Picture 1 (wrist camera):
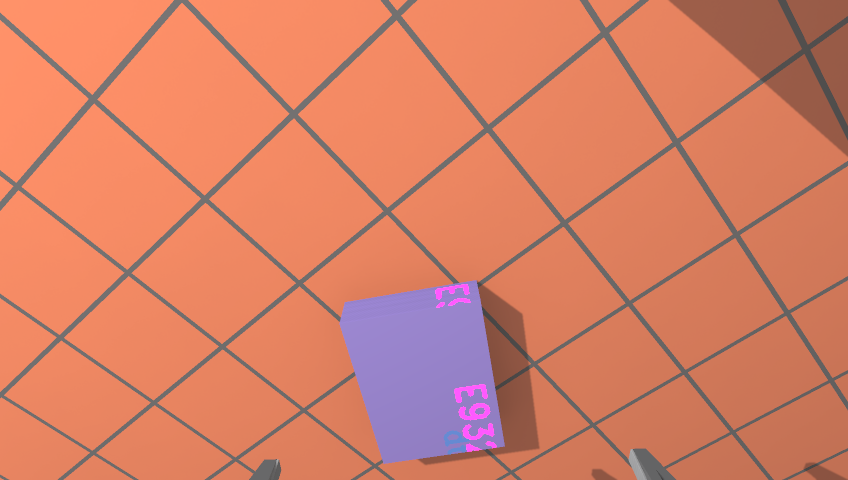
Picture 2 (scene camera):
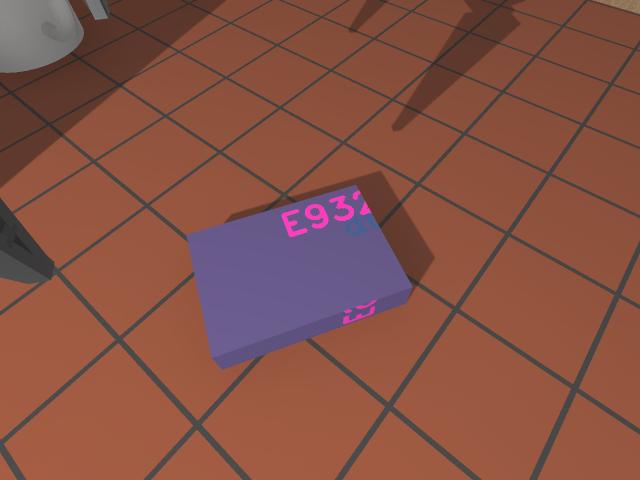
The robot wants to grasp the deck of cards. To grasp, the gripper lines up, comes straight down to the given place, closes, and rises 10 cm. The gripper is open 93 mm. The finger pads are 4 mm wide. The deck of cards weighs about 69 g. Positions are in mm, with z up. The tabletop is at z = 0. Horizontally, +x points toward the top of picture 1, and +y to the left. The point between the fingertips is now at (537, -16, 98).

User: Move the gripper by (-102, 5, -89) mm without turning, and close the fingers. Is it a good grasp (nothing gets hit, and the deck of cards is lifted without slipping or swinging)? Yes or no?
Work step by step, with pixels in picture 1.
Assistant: Open fingertips: (338, 461) and (519, 456)
Their height above the table: 9 mm
Way in: clear.
Between the pads: nothing. They close 5 mm to the side of it.
Answer: No
